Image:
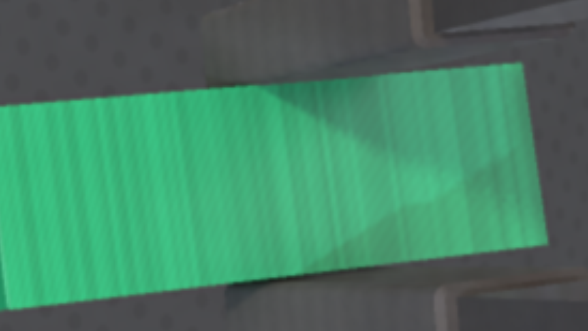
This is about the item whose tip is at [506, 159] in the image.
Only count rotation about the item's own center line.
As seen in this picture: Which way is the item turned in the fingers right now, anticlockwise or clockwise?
Anticlockwise
